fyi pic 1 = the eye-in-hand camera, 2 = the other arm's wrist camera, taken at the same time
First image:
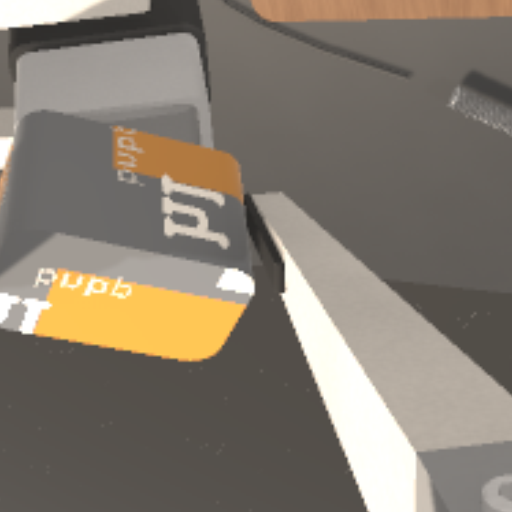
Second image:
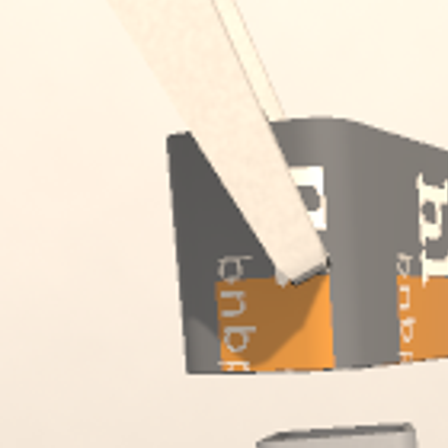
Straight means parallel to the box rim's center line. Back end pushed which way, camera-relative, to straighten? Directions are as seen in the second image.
Away from the camera.

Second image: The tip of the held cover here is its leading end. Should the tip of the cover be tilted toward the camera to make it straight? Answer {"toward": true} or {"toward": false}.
{"toward": true}
